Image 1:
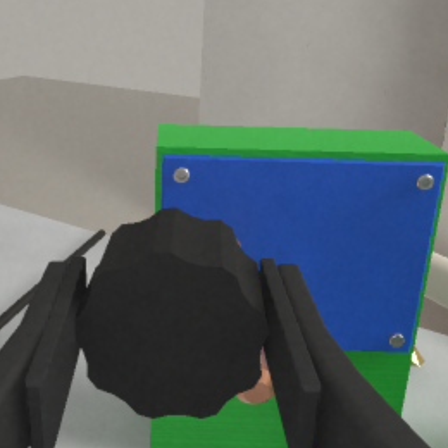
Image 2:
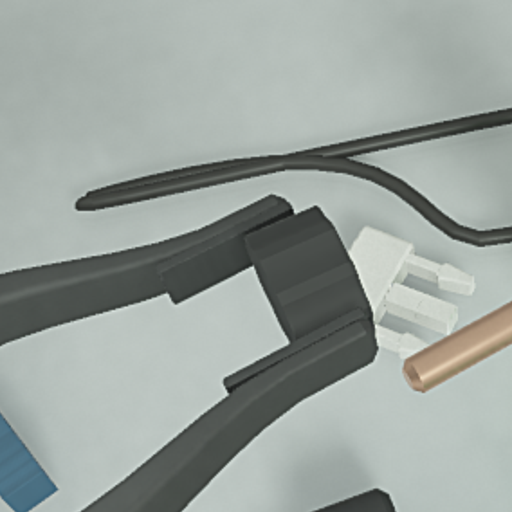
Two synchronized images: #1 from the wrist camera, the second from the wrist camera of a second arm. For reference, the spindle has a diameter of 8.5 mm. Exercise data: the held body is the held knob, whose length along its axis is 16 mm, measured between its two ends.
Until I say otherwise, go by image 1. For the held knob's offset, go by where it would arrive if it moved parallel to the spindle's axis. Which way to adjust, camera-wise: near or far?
Far.
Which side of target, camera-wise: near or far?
Near.
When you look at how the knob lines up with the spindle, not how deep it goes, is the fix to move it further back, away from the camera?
Yes
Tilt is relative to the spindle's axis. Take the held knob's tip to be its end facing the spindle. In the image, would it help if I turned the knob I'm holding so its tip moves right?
No
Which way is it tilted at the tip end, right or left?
right
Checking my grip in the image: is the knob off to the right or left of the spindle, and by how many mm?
Left, 11.7 mm
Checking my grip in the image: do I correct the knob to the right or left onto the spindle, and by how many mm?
Right, 11.7 mm
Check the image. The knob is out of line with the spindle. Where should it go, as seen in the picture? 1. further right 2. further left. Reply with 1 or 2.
1
